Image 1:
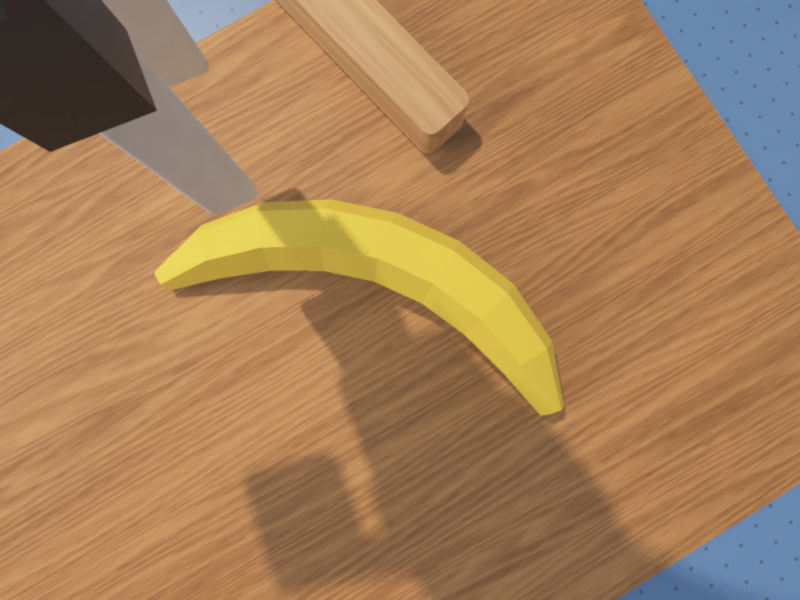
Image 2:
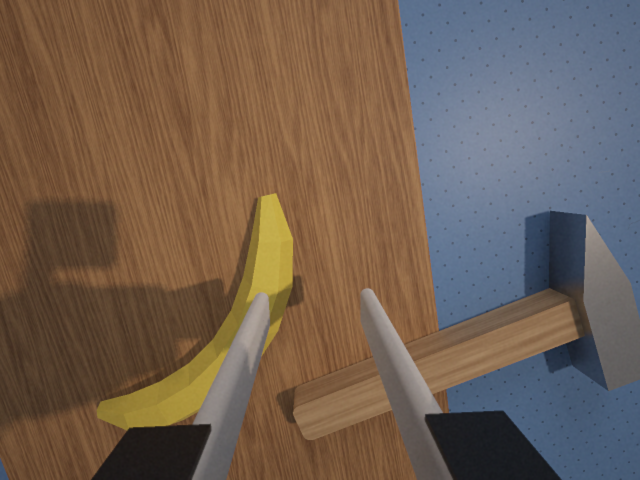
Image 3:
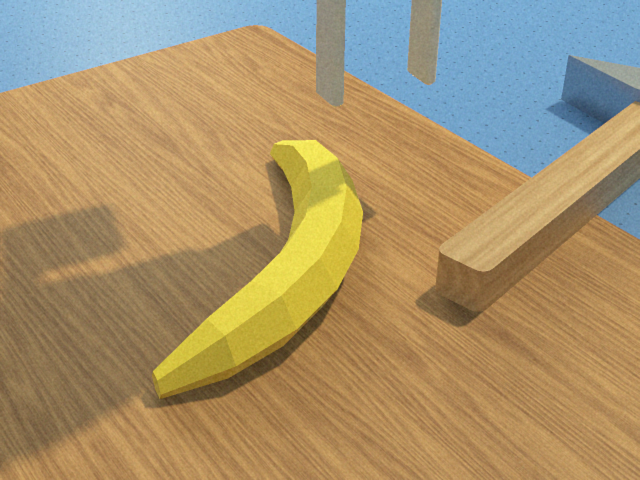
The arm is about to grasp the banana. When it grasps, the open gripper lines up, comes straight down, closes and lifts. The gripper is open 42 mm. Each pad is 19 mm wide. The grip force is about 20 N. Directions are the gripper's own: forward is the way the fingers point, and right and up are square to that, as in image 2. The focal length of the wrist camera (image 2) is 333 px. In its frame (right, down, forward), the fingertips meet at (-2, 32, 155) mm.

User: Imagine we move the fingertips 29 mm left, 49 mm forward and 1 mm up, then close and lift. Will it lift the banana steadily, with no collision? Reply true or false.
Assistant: true

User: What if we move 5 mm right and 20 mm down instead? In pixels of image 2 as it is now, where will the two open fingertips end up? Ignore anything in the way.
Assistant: (283, 349) and (371, 346)

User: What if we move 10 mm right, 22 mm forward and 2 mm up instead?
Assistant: (293, 290) and (372, 287)

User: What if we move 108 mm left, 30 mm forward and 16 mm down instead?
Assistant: (81, 324) and (158, 321)

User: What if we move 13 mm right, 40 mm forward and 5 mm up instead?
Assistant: (299, 274) and (371, 272)

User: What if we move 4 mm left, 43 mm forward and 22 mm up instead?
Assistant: (269, 245) and (341, 243)

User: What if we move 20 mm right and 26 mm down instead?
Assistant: (314, 361) and (401, 357)

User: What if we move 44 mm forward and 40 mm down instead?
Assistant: (282, 345) and (350, 342)

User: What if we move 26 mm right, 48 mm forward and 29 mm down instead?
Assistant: (323, 324) and (390, 321)
